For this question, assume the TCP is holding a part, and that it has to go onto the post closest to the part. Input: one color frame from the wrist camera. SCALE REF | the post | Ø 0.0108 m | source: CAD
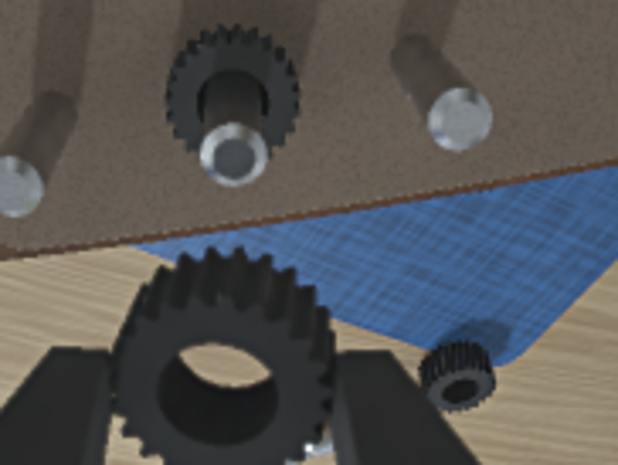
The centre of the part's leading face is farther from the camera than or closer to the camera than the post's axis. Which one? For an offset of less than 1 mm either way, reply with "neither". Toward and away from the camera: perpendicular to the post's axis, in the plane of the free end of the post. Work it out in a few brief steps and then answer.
Leading end at [230, 339], post at [233, 159]
Gap along the axis ≈ 41.0 mm
Pushed straight on, it lands at [229, 214]
Its miss has a component of 55.2 px farther from the camera
Scale that way ≈ 5.69 px/mm
Offset = 55.2 / 5.69 = 9.7 mm
Final answer: farther

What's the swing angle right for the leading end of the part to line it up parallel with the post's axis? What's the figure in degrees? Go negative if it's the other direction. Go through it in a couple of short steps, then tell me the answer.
Leading end at [230, 339]
10 mm back along its center line: [220, 382]
If it were straight, that would be at [231, 382]
The difference has a component of 10.5 px left
At about 8.57 px/mm, that's 10.5 / 8.57 = 1.2 mm
Its back end leans asin(1.2 / 10) = 7° that way, so its leading end points right
Final answer: -7

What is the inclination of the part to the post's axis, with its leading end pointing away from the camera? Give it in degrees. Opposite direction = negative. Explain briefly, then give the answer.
If it were straight, the part would be seen about 30° from end-on
It's seen about 31° from end-on
Its back end leans 31 - 30 = 1° farther from the camera, so its leading end points closer to the camera
Final answer: -1

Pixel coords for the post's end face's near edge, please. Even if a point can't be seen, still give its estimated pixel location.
[233, 138]

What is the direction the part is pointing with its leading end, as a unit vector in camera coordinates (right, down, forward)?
[0.10, -0.24, 0.96]

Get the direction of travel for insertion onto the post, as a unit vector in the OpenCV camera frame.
[-0.02, -0.24, 0.97]
